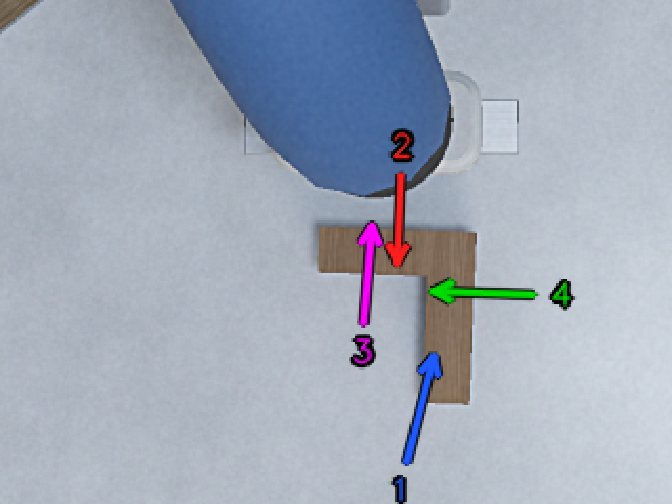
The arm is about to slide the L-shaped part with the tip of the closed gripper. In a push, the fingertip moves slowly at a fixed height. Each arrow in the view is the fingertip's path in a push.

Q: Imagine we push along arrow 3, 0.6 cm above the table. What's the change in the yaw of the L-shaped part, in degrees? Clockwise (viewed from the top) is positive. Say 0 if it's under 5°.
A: 26
